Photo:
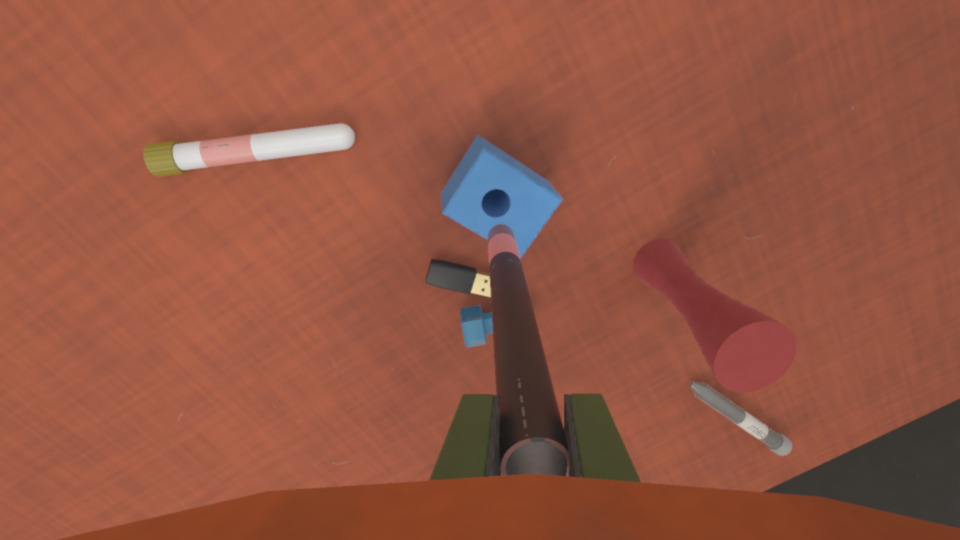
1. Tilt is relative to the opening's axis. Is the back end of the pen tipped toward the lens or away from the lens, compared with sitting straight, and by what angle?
Toward the lens, 6.6°
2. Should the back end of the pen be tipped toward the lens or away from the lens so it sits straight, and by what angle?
Away from the lens, 6.6°
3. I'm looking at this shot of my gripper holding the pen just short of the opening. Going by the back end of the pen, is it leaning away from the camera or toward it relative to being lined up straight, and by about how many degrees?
Toward the camera, 6.6°
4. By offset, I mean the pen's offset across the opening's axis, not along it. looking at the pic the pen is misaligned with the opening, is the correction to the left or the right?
to the right
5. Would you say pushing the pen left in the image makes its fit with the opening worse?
Yes
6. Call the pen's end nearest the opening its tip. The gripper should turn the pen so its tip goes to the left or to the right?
So the tip goes to the left.
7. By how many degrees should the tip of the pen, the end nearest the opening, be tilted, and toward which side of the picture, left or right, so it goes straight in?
2.5° to the left
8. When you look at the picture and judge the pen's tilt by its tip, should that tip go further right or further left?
The tip should go further left.
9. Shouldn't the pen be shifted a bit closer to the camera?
Yes
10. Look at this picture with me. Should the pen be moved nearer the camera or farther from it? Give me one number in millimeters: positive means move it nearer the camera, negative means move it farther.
+4 mm
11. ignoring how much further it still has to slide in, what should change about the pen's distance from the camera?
make it closer
